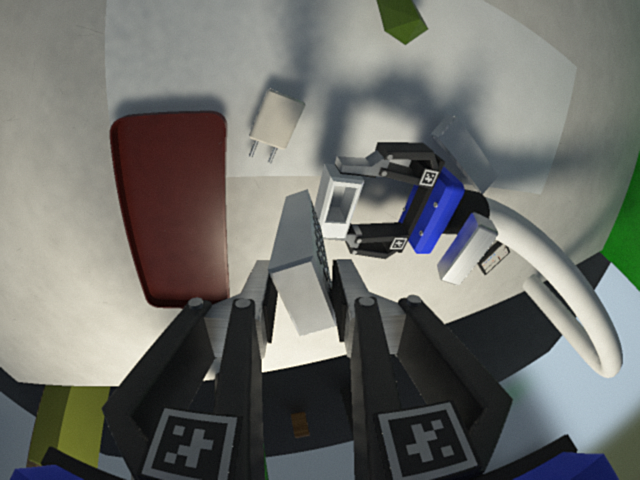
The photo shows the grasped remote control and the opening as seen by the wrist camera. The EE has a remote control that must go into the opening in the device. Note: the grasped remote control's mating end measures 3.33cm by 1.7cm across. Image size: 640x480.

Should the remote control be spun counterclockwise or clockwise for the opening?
Clockwise
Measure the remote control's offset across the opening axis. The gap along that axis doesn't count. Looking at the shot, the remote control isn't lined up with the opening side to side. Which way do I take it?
Right
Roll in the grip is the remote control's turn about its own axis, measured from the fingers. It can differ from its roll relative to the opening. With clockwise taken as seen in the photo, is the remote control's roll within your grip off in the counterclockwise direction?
Yes
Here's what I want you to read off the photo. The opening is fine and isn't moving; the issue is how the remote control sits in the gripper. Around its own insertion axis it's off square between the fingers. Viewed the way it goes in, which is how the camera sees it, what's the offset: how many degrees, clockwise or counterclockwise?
18 degrees counterclockwise
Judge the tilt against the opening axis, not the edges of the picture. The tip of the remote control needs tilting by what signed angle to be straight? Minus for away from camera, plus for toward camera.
+21°
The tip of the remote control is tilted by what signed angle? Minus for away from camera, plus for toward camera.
-21°
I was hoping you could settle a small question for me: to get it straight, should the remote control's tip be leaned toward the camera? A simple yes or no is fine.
Yes
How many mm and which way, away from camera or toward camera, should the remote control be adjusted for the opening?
11.1 mm away from the camera.
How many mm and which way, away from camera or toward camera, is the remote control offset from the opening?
11.1 mm toward the camera.
